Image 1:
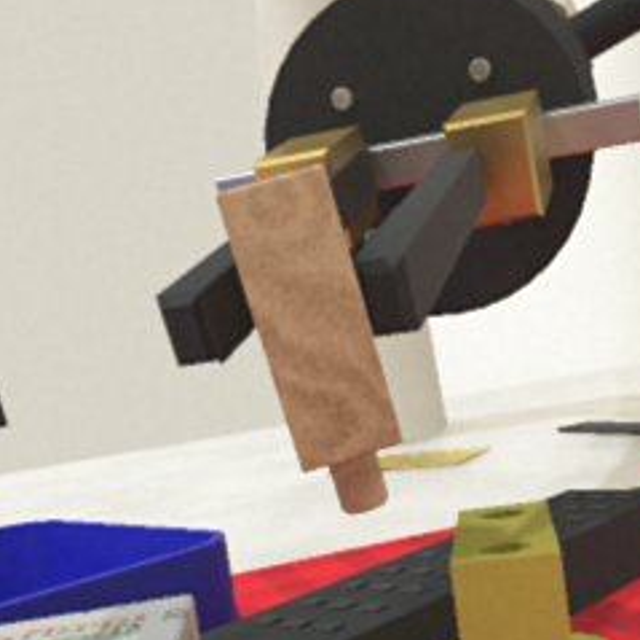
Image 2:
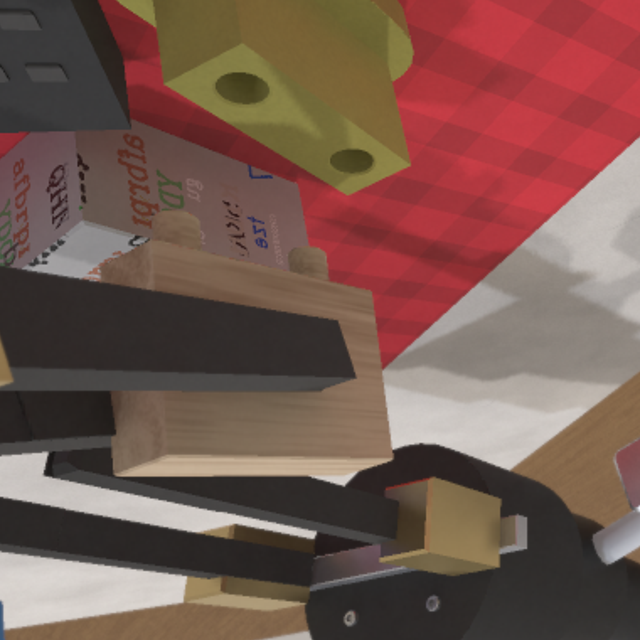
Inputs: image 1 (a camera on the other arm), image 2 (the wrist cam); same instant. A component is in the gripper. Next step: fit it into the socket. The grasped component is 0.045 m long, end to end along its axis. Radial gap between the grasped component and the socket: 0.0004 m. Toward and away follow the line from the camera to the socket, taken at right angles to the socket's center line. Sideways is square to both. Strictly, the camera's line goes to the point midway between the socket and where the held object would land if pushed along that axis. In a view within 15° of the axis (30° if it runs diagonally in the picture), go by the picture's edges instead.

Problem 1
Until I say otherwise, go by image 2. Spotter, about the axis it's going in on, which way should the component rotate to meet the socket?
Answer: Clockwise
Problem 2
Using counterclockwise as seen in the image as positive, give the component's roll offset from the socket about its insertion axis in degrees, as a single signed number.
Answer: 11
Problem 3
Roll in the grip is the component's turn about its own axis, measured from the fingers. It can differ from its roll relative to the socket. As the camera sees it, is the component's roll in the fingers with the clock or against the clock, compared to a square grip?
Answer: against the clock
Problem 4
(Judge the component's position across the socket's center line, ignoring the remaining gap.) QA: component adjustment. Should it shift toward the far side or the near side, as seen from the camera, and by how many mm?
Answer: Near side, 18 mm
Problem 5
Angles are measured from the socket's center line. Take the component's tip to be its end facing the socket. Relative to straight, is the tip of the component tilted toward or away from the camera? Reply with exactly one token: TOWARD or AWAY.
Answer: TOWARD
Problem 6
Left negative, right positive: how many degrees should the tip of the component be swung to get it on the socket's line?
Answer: -3°
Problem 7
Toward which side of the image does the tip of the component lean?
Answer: Right
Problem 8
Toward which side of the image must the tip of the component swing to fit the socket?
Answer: Left
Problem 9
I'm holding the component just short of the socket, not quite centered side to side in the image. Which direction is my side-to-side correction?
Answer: Rightward.
